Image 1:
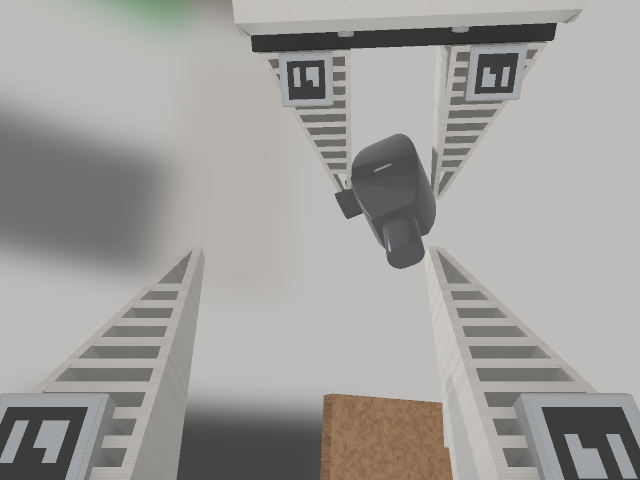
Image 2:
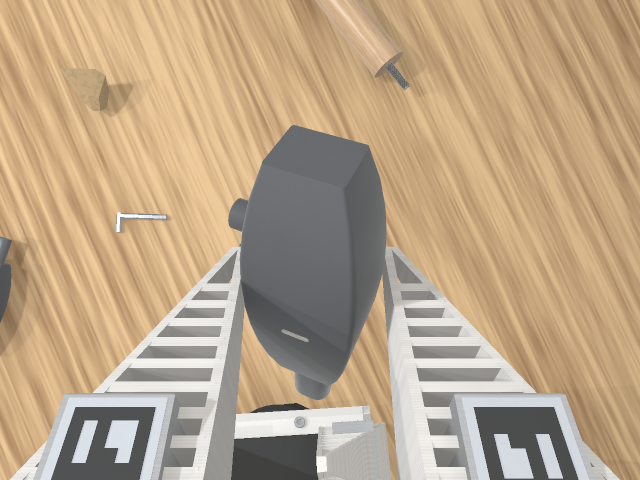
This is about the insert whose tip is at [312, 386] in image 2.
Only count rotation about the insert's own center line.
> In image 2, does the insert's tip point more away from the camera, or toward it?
Away
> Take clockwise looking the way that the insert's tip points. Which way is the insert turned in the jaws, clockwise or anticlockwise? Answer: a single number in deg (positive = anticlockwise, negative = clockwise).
-23.8
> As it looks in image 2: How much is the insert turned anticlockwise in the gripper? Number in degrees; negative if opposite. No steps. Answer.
-23.8
